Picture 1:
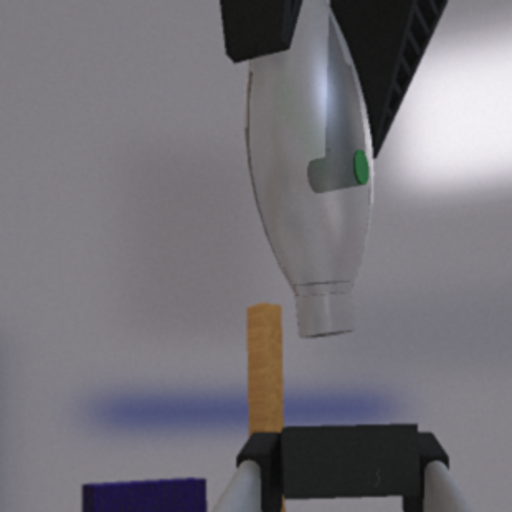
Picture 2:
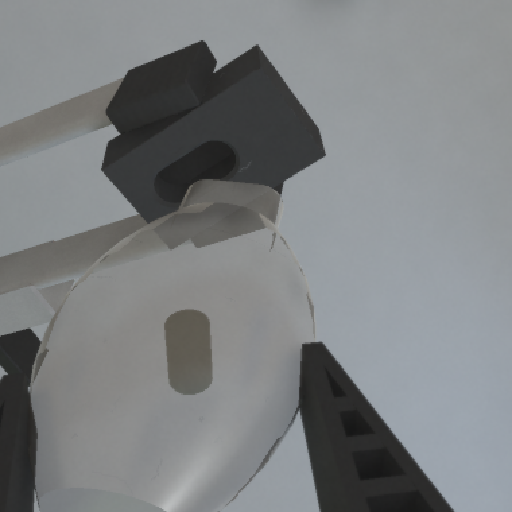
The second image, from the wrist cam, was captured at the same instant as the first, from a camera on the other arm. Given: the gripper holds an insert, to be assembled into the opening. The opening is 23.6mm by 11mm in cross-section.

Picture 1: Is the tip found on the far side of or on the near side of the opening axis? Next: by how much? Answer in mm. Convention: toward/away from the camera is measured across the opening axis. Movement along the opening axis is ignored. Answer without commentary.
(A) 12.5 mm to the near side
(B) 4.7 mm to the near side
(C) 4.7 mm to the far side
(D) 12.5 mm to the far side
D
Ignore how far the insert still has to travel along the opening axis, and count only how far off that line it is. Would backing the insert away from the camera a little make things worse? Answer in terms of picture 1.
Yes
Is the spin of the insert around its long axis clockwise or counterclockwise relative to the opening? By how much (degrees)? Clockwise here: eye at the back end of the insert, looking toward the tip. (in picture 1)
Clockwise, 34°
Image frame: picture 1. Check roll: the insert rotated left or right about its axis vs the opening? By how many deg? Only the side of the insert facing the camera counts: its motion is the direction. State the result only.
Left, 34°
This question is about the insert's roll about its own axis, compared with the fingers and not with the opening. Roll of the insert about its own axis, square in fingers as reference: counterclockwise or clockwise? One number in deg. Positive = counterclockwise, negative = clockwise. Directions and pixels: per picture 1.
0
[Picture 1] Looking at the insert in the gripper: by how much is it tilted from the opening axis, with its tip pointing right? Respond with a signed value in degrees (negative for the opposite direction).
3
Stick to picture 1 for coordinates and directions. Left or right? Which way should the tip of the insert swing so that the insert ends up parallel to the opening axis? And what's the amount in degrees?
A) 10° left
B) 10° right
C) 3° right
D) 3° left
D
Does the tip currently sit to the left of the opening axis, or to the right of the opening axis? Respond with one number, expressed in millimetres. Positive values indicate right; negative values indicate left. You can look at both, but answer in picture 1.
-2.4
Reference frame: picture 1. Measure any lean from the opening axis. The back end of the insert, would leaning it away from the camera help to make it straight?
Yes
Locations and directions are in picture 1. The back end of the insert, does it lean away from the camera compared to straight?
No
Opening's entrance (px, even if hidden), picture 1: x=340, y=428
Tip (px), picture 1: x=328, y=334
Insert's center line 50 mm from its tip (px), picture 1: x=311, y=141
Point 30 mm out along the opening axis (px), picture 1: x=336, y=310
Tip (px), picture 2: x=235, y=199
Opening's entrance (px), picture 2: x=194, y=174
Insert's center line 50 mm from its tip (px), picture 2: x=173, y=359
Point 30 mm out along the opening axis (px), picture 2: x=192, y=238
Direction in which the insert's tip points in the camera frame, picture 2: [0.21, -0.47, 0.86]
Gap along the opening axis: 26.5 mm
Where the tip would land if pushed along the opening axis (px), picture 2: x=232, y=145
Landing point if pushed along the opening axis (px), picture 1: x=330, y=430
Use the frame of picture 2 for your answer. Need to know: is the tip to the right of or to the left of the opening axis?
Right
